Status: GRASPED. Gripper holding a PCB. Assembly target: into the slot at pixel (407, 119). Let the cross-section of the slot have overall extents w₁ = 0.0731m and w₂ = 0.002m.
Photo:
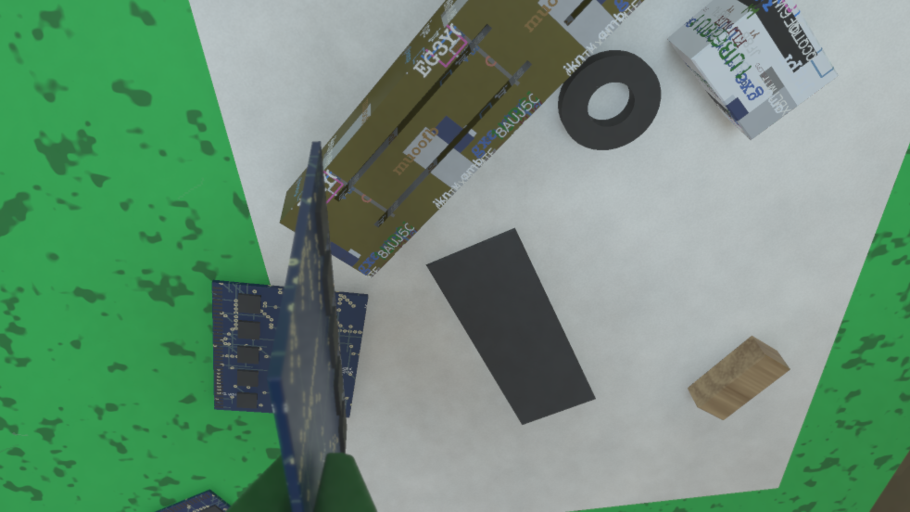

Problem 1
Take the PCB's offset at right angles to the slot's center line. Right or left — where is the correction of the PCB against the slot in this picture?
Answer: Right
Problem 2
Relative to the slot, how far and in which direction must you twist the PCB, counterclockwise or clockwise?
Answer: Twist it 40° clockwise.
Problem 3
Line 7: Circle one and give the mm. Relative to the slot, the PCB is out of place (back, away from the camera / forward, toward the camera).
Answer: Back, away from the camera, 9.3 mm
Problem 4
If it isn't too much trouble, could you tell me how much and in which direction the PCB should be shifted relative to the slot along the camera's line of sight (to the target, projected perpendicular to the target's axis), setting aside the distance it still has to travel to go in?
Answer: 9.3 mm toward the camera
